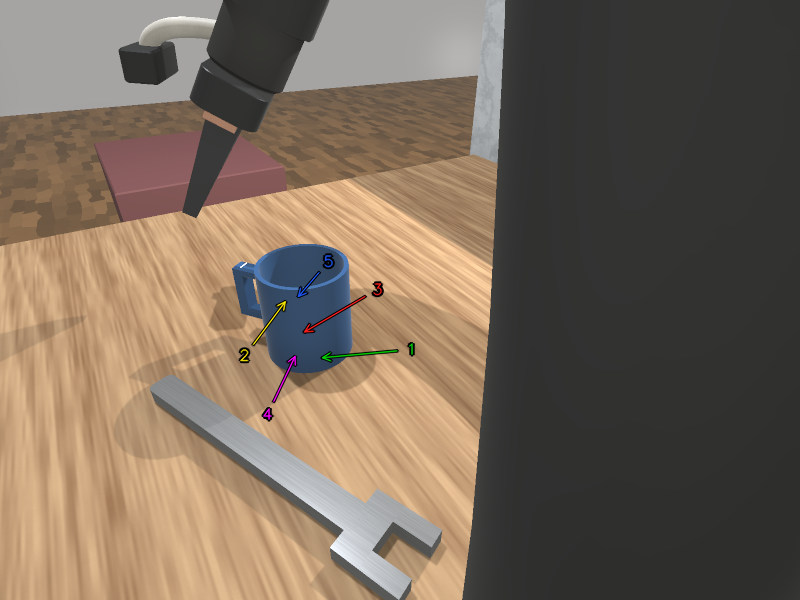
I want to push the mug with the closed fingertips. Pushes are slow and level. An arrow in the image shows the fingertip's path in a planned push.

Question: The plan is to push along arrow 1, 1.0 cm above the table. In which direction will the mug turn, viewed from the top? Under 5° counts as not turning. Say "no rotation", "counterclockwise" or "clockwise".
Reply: clockwise
